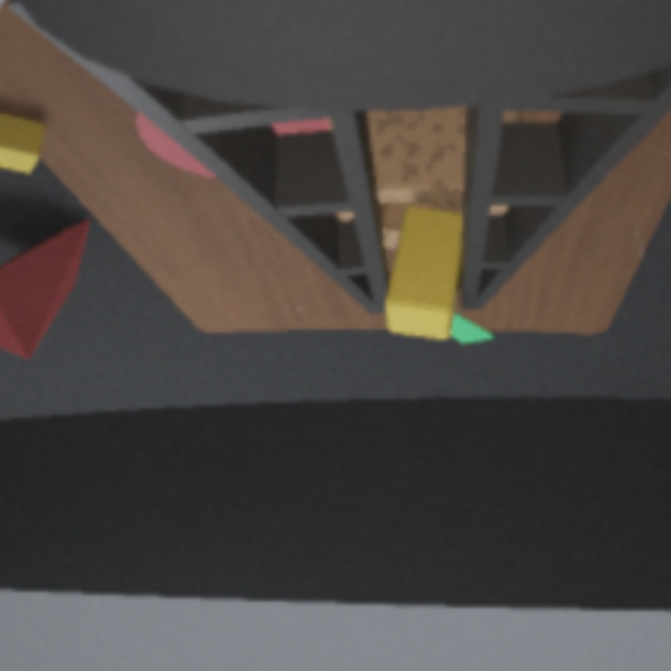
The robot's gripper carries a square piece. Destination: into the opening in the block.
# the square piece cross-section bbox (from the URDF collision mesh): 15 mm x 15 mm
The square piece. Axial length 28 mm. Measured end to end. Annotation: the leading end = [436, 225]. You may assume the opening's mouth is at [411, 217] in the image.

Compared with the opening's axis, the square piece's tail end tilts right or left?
left
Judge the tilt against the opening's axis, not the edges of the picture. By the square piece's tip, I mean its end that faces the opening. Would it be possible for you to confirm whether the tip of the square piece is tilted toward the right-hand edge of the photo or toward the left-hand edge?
It is tilted toward the right-hand edge.
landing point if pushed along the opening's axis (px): [437, 212]
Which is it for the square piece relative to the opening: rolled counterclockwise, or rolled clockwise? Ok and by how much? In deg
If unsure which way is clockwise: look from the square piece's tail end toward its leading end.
0°
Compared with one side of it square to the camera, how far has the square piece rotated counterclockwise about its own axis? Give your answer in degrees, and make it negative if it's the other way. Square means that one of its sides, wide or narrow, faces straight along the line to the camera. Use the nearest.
6
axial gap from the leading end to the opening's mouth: 4 mm
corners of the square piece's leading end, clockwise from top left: [409, 206], [464, 213], [462, 243], [410, 236]
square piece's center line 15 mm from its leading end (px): [427, 276]
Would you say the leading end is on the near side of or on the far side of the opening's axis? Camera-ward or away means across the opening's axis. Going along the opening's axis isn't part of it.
near side
